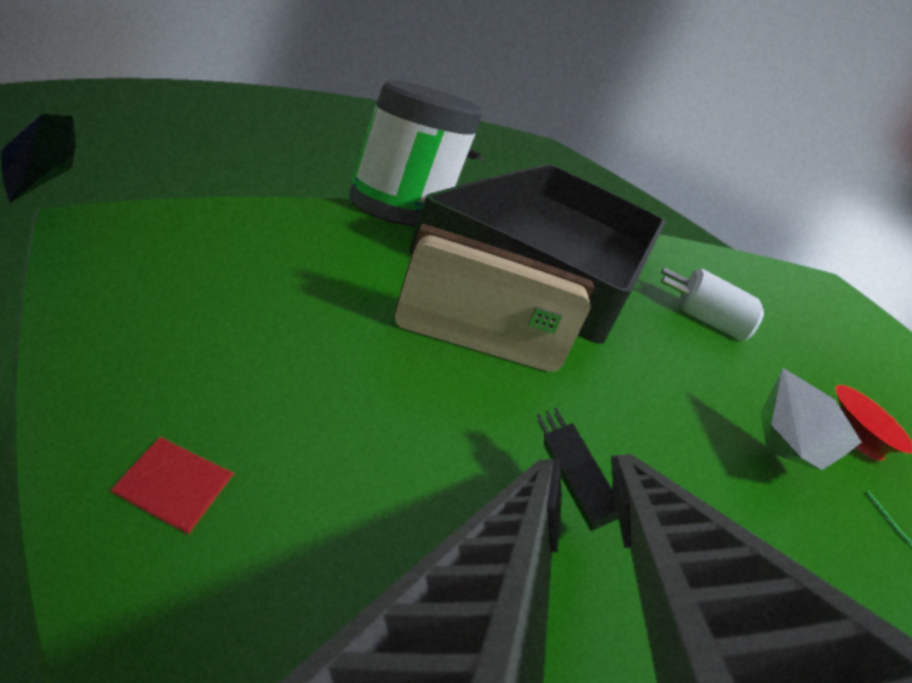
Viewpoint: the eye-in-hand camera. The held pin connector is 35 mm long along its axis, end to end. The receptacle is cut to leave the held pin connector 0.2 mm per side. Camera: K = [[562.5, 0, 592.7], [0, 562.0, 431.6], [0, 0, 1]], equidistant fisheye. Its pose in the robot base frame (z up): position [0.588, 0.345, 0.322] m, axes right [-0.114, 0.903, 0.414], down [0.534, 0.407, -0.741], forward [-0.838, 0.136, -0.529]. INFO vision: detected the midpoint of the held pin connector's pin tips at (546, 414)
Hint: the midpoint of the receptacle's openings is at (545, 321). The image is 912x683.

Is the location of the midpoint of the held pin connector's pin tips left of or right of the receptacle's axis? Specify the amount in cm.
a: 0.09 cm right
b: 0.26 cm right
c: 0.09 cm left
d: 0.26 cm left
d
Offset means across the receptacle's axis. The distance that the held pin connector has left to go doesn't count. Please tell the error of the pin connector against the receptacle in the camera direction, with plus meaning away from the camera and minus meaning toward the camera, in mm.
+5.2 mm
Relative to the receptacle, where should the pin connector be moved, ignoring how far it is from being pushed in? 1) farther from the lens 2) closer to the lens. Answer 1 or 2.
2
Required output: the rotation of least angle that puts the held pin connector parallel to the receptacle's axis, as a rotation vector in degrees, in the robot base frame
[2, -8, -27]
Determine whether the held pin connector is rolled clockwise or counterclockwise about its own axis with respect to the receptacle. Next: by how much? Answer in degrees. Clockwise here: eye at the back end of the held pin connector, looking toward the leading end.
27 deg counterclockwise
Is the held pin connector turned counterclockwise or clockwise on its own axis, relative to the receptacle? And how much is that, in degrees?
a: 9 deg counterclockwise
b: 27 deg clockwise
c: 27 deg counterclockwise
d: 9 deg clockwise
c
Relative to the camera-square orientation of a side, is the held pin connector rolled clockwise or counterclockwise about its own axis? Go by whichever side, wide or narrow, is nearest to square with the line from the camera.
clockwise
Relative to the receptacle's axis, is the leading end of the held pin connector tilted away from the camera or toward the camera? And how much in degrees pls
20 deg toward
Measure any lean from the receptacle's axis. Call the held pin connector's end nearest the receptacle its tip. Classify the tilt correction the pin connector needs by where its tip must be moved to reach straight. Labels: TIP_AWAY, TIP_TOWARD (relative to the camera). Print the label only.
TIP_AWAY
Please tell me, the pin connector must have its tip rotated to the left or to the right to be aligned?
To the right.
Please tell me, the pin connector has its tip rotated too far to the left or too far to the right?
Too far to the left.
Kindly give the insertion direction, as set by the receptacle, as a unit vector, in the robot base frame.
[-0.97, -0.26, 0.00]
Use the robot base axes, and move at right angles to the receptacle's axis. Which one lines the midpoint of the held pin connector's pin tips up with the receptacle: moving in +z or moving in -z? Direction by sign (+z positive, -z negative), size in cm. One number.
0.58
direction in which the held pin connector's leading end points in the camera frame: [-0.46, -0.76, 0.46]
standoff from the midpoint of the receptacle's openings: 4.48 cm
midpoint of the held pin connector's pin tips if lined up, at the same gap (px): (554, 398)
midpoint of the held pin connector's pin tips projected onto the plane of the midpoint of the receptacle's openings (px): (539, 335)
